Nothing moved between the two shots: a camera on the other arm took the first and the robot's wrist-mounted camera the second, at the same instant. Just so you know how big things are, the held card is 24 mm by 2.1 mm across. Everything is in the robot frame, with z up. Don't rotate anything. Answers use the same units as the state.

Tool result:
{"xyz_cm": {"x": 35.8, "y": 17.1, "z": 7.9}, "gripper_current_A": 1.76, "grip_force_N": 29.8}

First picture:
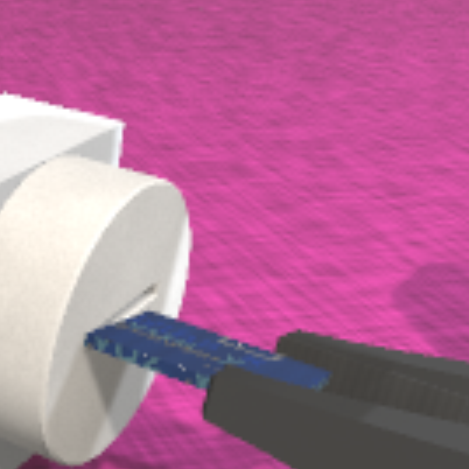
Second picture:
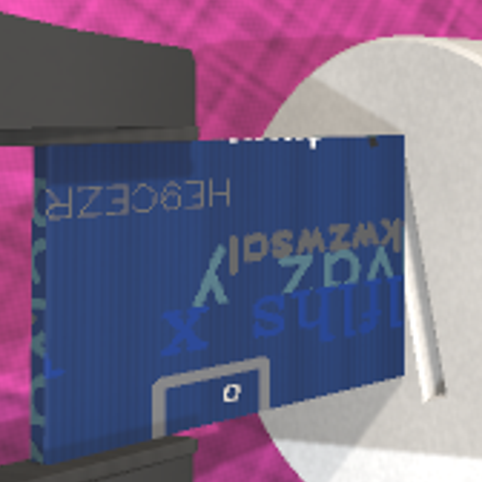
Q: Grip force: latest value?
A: 29.8 N
